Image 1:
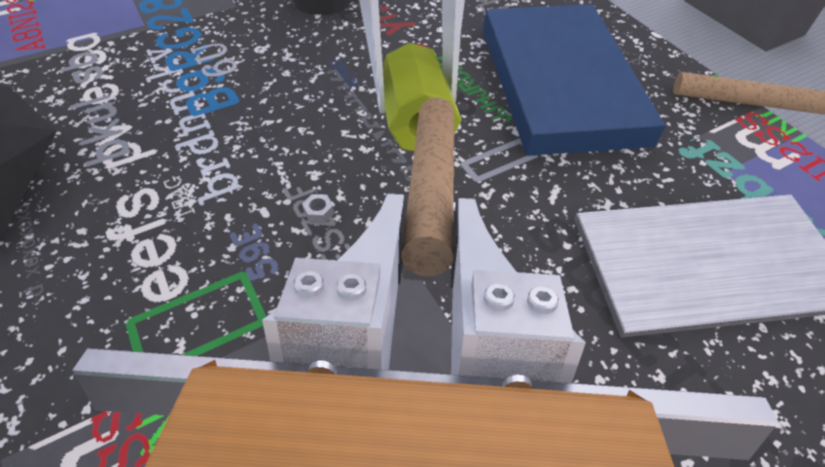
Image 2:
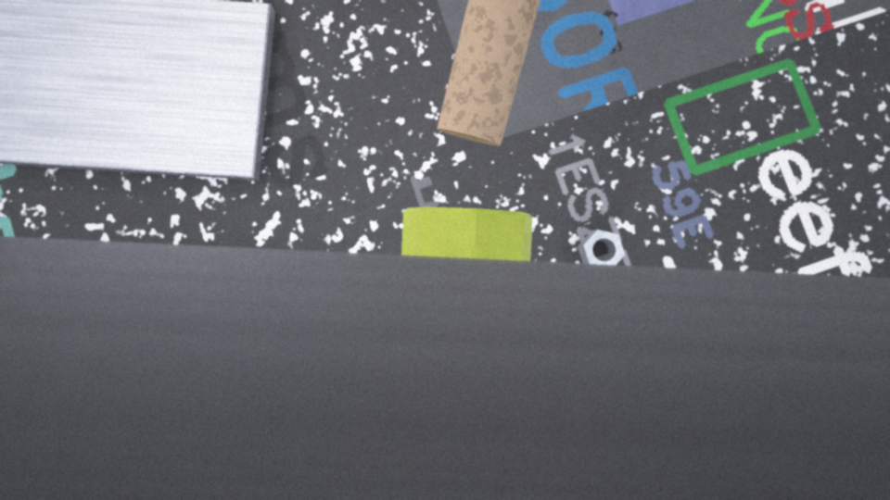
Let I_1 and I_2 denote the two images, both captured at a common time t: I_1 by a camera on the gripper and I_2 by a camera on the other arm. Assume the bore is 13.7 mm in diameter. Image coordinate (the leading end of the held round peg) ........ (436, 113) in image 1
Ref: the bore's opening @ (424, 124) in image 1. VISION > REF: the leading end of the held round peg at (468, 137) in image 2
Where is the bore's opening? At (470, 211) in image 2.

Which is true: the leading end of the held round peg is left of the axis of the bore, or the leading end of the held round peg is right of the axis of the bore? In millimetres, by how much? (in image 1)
right, 5.7 mm

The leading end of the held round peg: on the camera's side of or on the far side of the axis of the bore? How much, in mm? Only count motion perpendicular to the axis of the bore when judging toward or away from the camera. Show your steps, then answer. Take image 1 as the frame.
Image 1: tip at (436, 113), bore at (424, 124)
Image 2: tip at (468, 137), bore at (470, 211)
Let g be the gap along the axis, d the offset away from image 1's camera, and s the offset to the right in image 1
s ≈ 5.7 mm
In image 1 it looks -2.7 mm out along the axis: 0.58 g + 0.81 d - 0.02 s = -2.7
In image 2 it looks 14.9 mm out along the axis: 1.0 g - 0.04 d + 0.01 s = 14.9
Solving: g = 14.3 mm, d = -13.4 mm
=> camera's side, 13.4 mm

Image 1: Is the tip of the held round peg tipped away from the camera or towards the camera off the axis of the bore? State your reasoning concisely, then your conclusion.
Tip at (436, 113)
50 mm back along its center line: (431, 184)
If it were straight, that would be at (463, 201)
The difference has a component of 22.4 px towards the camera
At about 2.34 px/mm, that's 22.4 / 2.34 = 9.6 mm
Its tail end leans asin(9.6 / 50) = 11° that way, so its tip points away from the camera
=> away

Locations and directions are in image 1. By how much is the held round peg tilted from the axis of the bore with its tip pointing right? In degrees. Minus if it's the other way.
9
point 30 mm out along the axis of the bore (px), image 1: (437, 169)
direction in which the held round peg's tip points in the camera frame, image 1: [0.06, -0.61, 0.79]
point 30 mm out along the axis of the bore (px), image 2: (476, 82)
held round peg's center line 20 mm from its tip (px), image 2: (495, 34)
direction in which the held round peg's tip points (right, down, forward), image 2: [-0.25, 0.95, 0.19]
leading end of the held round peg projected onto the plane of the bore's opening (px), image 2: (465, 207)
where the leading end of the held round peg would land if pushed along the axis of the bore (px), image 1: (430, 93)

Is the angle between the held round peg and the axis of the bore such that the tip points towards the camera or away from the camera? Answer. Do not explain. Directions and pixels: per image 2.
away
